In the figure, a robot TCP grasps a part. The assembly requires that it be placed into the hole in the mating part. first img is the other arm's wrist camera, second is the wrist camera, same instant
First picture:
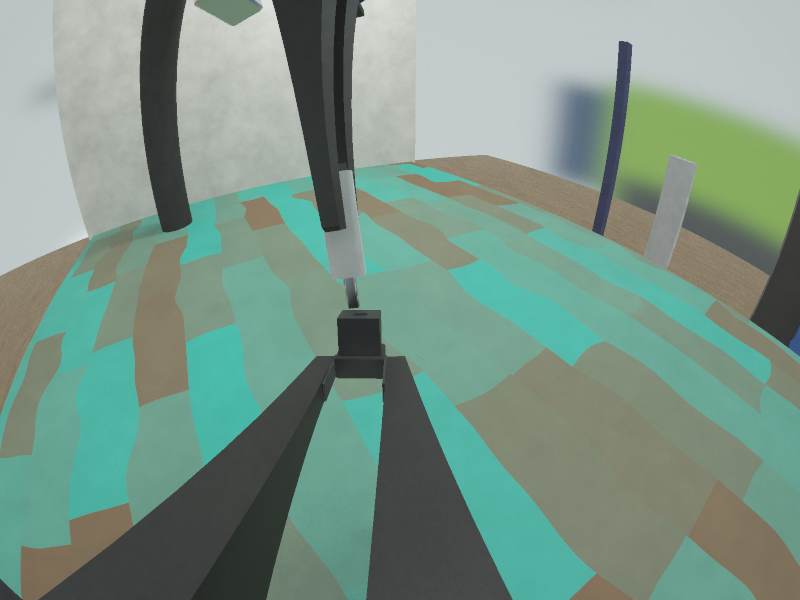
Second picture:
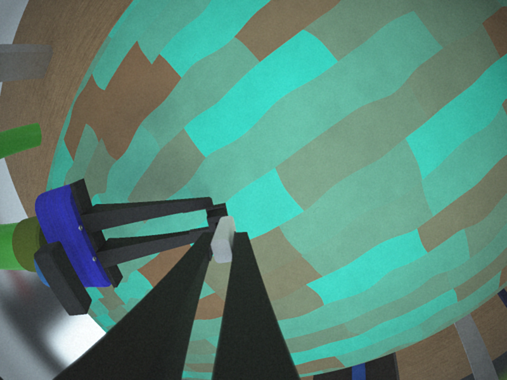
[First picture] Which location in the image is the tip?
[354, 307]
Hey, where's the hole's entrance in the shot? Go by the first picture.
[359, 314]
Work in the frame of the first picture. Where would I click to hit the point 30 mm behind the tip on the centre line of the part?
[342, 236]
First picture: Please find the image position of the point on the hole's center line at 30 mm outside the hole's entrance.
[358, 236]
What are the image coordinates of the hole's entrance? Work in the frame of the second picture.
[217, 225]
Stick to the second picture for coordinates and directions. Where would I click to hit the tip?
[229, 219]
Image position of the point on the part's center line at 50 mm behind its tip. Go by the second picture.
[222, 247]
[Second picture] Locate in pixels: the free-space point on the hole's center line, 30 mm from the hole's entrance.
[216, 245]
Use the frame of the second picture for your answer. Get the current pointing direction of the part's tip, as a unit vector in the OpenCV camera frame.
[-0.03, -0.18, 0.98]
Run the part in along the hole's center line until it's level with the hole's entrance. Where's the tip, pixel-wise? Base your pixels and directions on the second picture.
[229, 219]
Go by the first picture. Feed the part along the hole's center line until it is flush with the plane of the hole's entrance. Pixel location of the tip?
[354, 308]
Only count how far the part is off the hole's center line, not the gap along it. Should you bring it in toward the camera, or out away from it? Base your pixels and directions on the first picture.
In toward the camera
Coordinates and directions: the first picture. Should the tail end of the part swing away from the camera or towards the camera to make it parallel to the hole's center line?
away
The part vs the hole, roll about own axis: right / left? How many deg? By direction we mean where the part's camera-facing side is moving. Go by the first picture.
Unclear from this view: probably between 18 degrees left and 19 degrees right. A closer look or another angle would help.
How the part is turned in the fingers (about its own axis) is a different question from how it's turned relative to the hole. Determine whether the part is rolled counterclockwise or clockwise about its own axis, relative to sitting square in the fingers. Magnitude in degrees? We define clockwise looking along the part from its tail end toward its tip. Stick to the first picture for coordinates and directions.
Hard to tell from this view: probably between 19 degrees clockwise and 18 degrees counterclockwise. I'd look again from closer, or from another side.
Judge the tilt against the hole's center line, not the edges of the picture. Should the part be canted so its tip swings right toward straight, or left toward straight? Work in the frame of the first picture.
Left
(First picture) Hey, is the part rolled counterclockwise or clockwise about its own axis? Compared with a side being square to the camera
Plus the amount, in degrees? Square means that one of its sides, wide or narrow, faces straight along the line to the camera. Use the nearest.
Unclear from this view: probably between 24 degrees clockwise and 14 degrees counterclockwise. A closer look or another angle would help.
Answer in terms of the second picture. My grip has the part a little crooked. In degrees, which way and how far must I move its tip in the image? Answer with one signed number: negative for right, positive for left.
6°
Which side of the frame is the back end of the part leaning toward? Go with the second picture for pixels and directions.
Left
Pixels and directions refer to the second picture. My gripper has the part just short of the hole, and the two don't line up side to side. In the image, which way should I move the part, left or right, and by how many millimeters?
Left, 9 mm
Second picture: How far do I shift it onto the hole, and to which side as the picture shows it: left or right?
9 mm to the left
